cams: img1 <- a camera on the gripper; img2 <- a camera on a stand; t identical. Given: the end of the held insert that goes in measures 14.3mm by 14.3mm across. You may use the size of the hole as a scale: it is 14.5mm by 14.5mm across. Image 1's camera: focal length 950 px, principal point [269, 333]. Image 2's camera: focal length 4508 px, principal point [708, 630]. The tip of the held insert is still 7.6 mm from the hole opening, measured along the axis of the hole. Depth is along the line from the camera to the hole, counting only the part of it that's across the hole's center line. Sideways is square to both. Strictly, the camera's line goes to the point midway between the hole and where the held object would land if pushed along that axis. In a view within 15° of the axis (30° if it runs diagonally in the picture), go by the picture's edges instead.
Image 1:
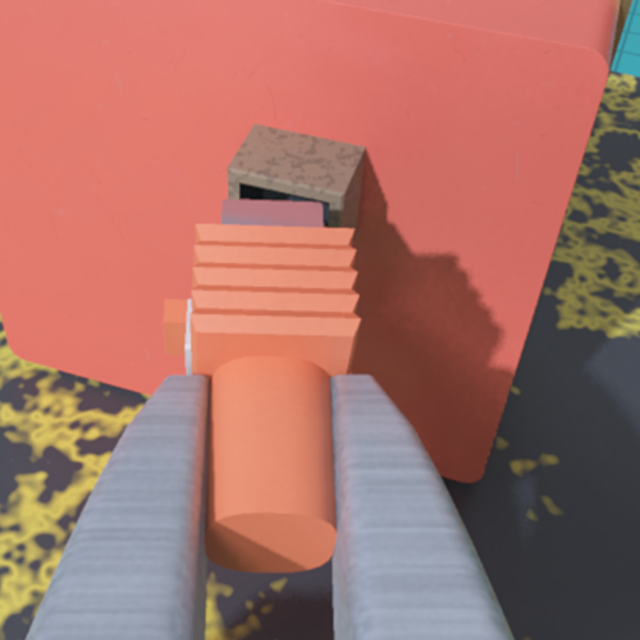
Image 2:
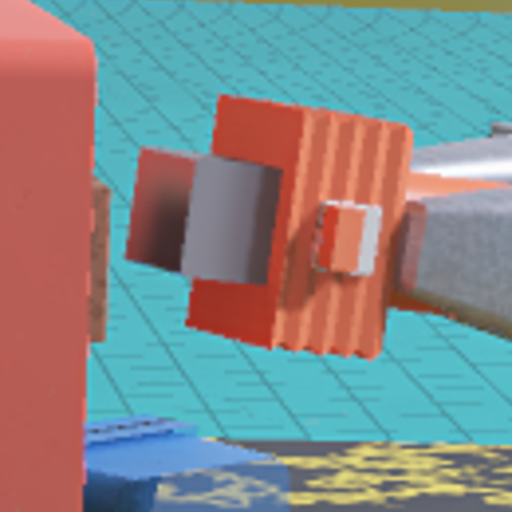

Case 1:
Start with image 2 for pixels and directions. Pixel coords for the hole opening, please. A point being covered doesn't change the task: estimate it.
[95, 253]

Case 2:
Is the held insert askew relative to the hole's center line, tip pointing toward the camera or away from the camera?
toward

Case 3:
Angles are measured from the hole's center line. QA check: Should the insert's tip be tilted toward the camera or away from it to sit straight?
The tip should be tilted 20° away from the camera.

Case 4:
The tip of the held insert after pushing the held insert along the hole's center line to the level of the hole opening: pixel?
[96, 208]

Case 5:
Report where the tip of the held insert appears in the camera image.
[159, 209]

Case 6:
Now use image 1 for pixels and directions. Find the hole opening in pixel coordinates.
[282, 228]

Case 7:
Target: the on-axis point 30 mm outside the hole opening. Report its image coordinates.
[215, 361]

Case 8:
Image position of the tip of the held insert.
[269, 232]

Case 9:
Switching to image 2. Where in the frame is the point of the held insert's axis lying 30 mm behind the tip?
[368, 235]

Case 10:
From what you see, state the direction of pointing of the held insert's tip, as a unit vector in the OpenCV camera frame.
[-0.79, -0.05, -0.61]

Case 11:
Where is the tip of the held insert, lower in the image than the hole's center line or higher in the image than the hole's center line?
higher

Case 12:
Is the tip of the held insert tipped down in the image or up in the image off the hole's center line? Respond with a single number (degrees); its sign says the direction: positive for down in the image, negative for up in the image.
-5

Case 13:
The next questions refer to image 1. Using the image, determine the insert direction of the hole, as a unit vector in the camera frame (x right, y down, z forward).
[0.32, -0.68, 0.66]

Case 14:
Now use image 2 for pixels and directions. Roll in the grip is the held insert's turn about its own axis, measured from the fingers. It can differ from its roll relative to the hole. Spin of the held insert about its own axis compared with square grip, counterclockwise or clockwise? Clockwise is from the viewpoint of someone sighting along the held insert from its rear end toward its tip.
clockwise

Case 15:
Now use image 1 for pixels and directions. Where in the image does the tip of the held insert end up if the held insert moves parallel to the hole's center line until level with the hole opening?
[285, 202]

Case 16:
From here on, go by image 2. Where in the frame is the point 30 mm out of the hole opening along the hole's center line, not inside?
[340, 257]

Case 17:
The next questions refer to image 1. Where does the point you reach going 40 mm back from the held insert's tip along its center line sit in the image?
[269, 474]

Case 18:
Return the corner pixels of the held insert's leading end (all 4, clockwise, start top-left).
[224, 199], [319, 202], [311, 263], [223, 260]

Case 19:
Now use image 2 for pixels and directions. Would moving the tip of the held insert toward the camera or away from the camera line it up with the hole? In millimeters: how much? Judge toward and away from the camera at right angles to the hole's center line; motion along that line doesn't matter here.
0 mm

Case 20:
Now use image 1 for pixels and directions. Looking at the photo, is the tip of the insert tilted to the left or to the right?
To the left.
